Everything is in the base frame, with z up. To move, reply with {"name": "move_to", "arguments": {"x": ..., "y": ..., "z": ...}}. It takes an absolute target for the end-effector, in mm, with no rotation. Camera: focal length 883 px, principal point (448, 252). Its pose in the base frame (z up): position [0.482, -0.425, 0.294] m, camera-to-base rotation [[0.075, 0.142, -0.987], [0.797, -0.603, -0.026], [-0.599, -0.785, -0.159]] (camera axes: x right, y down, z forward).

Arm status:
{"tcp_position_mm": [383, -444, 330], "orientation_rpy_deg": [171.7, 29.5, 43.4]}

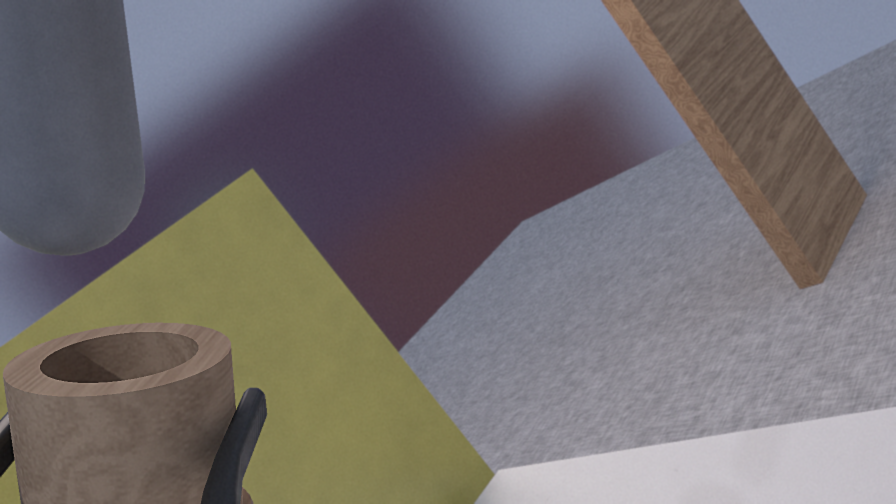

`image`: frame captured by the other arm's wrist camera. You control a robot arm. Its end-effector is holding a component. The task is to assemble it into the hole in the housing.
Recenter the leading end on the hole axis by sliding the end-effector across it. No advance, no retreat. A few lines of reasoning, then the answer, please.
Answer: Now at [383, -444, 330]
Move by [-18, 0, 2]
x: 383 - 18 = 365
y: -444 + 0 = -444
z: 330 + 2 = 332
=> {"name": "move_to", "arguments": {"x": 365, "y": -444, "z": 332}}
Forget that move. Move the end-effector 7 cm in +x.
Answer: {"name": "move_to", "arguments": {"x": 453, "y": -444, "z": 330}}
